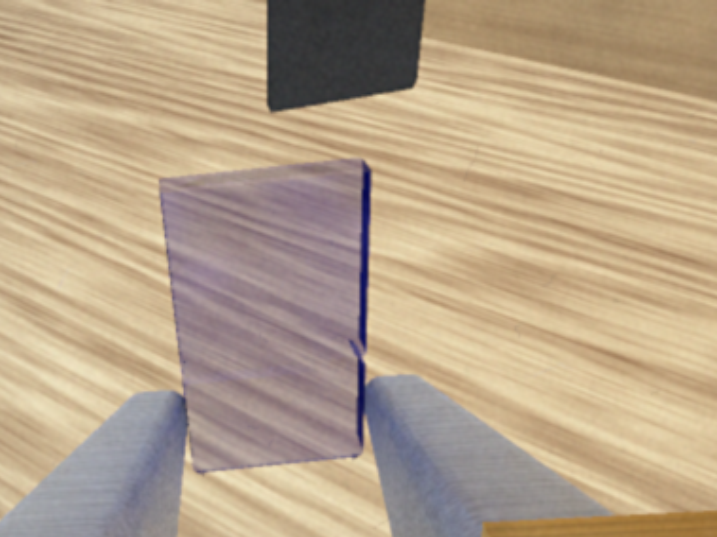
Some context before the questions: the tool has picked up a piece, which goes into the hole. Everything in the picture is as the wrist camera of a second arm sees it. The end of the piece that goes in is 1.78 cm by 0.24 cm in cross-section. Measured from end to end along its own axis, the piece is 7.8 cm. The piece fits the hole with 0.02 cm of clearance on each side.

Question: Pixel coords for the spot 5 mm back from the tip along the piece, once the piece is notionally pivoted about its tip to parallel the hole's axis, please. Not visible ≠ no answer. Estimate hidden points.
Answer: [337, 42]

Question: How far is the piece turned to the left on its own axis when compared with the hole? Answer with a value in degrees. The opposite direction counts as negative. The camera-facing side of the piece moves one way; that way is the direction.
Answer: -25

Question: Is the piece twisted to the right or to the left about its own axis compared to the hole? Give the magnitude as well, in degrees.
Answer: Right, 25°

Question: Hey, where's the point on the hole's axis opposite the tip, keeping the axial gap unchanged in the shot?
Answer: [260, 110]

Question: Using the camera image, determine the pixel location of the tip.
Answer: [337, 98]

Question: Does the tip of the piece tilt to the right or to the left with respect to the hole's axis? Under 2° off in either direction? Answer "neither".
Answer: Left

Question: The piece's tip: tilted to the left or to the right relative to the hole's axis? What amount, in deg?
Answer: Left, 3°

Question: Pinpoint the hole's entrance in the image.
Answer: [263, 174]

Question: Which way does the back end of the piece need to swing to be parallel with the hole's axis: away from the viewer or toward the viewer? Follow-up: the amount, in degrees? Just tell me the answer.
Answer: Toward, 1°

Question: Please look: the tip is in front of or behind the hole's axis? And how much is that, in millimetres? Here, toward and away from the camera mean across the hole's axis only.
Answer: Behind, 2.5 mm

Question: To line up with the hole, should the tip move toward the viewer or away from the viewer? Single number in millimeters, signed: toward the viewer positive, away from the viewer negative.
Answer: 2.5

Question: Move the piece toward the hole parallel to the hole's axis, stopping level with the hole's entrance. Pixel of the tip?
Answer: [337, 163]

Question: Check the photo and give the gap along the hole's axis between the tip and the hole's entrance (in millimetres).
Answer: 6.2 mm

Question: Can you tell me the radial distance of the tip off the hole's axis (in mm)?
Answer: 8.0 mm
